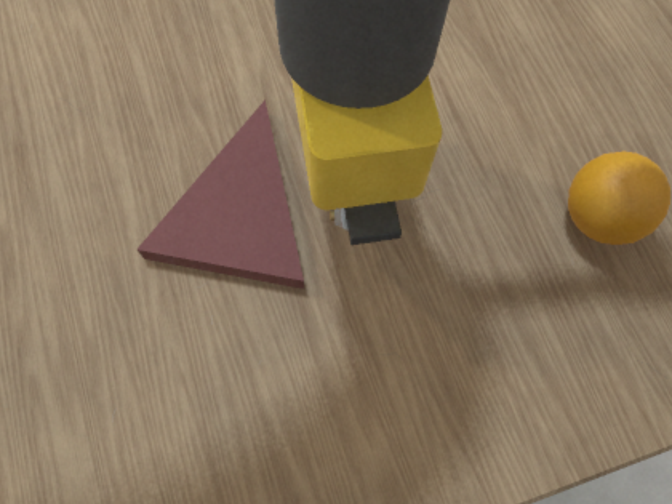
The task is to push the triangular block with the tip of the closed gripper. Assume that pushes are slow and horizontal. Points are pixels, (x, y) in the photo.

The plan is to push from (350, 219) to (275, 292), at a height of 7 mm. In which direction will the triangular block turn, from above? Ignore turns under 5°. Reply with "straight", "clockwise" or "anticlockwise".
clockwise
